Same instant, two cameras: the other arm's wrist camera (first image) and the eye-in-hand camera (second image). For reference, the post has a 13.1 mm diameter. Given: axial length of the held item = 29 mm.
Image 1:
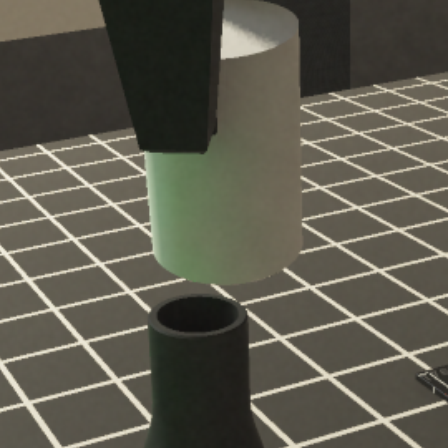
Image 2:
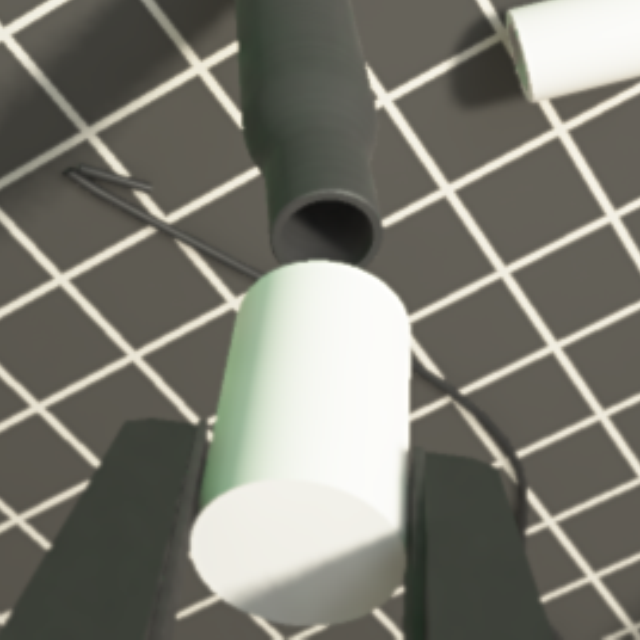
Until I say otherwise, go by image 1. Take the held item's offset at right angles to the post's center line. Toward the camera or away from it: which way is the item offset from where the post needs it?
Toward

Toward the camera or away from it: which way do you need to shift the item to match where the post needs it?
Away

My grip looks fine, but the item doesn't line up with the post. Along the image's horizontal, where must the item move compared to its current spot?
To the left of it.

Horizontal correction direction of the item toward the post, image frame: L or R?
L

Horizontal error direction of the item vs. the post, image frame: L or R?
R

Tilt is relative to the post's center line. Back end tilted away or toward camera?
toward
